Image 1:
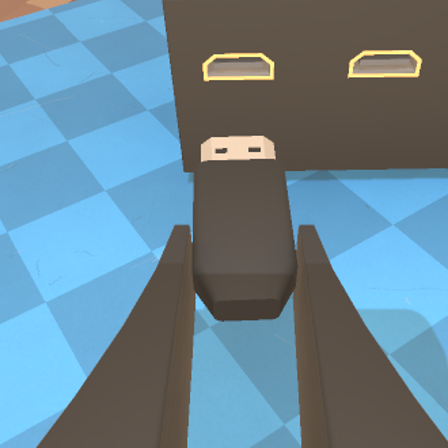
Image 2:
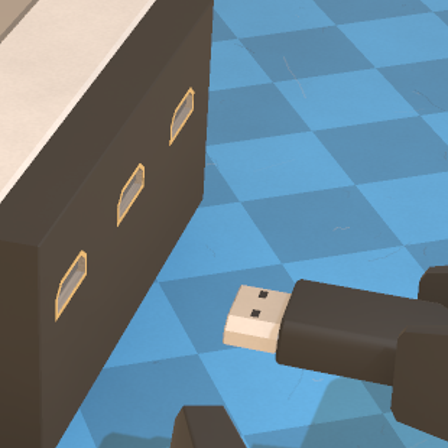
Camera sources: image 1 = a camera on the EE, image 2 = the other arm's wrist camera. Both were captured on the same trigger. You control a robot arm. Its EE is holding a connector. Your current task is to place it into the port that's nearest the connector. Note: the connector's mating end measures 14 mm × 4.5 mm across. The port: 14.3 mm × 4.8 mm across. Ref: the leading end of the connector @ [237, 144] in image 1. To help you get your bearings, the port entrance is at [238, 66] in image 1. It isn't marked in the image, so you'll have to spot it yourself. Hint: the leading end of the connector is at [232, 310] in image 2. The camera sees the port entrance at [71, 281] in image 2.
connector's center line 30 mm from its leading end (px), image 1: [244, 266]
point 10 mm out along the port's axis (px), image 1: [238, 91]
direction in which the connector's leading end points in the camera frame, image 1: [-0.05, -0.74, 0.67]
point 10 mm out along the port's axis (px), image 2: [126, 291]
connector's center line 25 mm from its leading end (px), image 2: [383, 338]
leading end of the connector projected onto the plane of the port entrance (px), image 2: [71, 280]
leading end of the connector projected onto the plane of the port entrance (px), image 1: [238, 66]
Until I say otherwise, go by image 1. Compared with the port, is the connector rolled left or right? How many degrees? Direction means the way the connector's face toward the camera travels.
right, 1°
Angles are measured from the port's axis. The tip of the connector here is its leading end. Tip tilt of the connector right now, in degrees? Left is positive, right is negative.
+3°
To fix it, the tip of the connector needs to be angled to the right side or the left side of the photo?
It needs to be angled to the right side.
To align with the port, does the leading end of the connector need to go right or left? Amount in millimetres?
0.0 mm
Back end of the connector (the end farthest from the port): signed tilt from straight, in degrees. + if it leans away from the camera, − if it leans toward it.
2°
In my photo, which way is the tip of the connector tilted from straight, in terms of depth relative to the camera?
Toward the camera
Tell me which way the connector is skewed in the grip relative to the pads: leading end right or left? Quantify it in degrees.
left, 3°
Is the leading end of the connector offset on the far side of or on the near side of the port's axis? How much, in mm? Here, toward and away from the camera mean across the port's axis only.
near side, 0.1 mm
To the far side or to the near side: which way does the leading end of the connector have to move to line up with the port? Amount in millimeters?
far side, 0.1 mm
